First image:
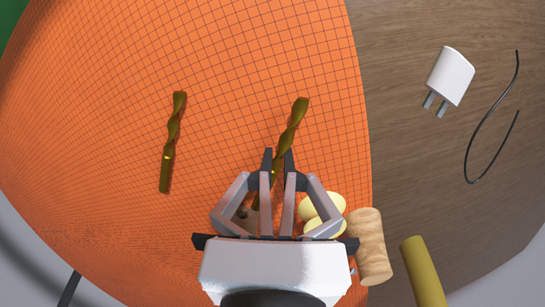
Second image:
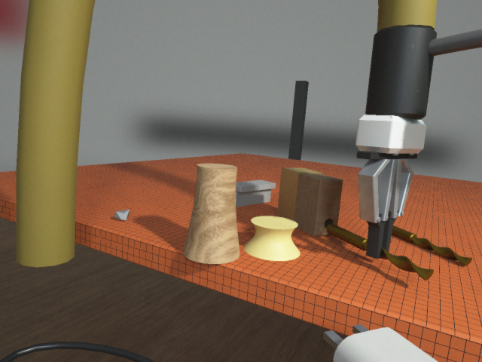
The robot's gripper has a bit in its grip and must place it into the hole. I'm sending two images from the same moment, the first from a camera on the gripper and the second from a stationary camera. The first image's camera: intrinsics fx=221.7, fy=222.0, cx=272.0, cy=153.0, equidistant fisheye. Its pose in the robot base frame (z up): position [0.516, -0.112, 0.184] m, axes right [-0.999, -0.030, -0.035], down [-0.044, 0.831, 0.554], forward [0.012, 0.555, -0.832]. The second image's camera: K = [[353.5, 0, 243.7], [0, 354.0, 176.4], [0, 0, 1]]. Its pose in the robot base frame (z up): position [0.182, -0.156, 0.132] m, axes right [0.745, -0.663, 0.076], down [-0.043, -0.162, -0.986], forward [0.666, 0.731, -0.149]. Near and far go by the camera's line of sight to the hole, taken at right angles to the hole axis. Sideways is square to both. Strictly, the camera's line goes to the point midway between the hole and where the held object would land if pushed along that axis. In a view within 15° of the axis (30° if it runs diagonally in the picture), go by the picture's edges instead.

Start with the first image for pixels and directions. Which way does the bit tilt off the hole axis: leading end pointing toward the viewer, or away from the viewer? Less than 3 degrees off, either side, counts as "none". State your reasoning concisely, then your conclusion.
Leading end at [256, 207]
50 mm back along its center line: [270, 175]
If it were straight, that would be at [270, 175]
The difference has a component of 0.0 px away from the viewer
At about 0.63 px/mm, that's 0.0 / 0.63 = 0.0 mm
Its rear end leans asin(0.0 / 50) = 0° that way
So: none

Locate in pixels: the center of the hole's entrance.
[241, 214]

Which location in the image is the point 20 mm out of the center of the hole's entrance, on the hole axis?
[246, 203]

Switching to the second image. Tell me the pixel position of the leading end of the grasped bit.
[330, 228]

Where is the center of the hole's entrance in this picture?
[329, 224]

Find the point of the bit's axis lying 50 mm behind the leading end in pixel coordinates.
[359, 242]

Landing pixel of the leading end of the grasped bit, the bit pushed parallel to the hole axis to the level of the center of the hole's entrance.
[321, 224]

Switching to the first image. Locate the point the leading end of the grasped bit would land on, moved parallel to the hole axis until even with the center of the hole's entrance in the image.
[252, 217]
